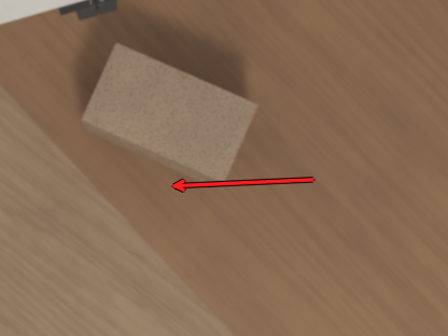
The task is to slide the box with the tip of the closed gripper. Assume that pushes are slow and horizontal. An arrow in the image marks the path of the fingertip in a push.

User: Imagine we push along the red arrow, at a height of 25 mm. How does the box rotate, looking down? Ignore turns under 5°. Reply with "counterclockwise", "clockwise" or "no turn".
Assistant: clockwise

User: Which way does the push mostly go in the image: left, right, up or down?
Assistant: left

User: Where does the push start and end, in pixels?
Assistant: From [312, 179] to [174, 185]
